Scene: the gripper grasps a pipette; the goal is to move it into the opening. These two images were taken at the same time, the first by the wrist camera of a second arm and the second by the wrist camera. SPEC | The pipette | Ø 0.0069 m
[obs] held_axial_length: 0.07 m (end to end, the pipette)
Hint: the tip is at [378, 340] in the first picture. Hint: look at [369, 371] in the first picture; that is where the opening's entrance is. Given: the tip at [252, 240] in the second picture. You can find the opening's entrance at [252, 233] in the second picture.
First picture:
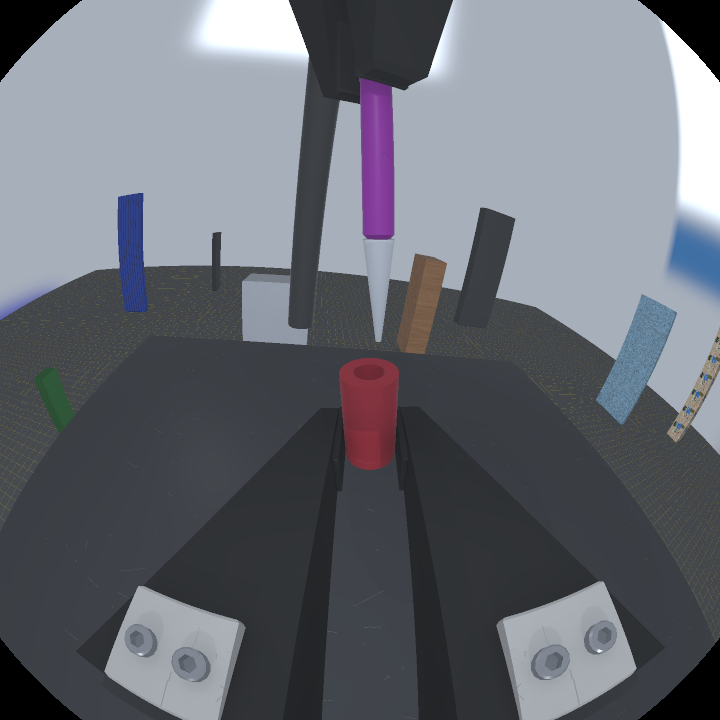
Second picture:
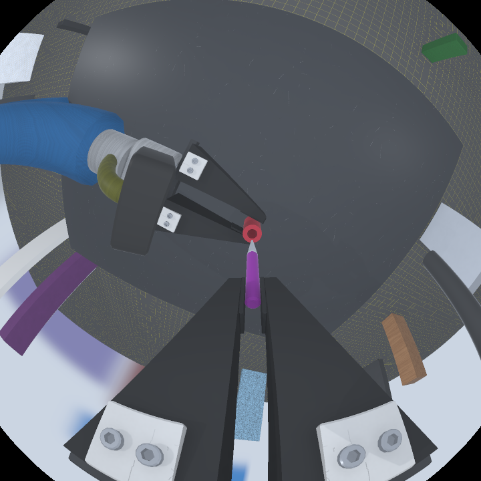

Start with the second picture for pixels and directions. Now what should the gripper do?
Shift the pipette 0.27 cm nearer to the camera. Then push it straight in.
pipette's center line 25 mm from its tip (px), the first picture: [378, 235]
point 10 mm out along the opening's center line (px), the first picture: [368, 335]
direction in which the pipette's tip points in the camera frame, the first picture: [0.02, 0.89, 0.46]
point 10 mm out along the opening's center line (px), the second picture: [252, 238]
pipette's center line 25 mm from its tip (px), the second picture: [252, 255]
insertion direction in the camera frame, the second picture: [0.05, -0.37, 0.93]
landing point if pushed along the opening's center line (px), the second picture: [252, 237]
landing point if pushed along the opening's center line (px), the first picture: [378, 369]
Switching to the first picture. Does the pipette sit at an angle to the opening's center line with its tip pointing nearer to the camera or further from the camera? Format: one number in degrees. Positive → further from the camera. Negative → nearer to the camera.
-1
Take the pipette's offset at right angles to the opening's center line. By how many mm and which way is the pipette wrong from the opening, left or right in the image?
2.4 mm right
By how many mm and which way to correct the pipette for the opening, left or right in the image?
2.4 mm left
